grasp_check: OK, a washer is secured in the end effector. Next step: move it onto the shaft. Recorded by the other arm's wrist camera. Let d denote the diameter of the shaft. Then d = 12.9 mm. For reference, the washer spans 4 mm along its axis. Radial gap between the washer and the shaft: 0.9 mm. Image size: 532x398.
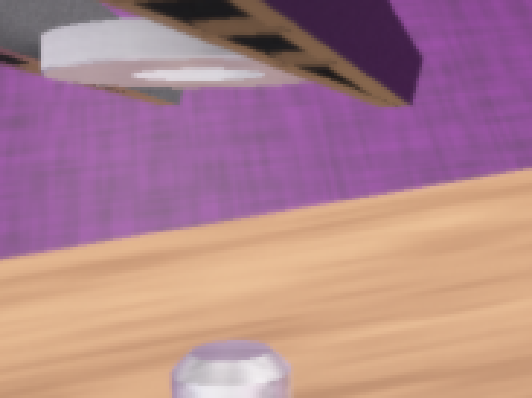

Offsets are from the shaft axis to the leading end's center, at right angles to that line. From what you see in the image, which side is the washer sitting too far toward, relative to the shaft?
The left
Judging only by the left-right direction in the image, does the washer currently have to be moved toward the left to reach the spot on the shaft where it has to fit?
No
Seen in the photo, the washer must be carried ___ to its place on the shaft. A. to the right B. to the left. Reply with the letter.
A
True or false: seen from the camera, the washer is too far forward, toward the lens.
False
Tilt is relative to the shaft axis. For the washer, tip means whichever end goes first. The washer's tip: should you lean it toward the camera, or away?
away
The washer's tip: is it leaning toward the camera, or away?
toward
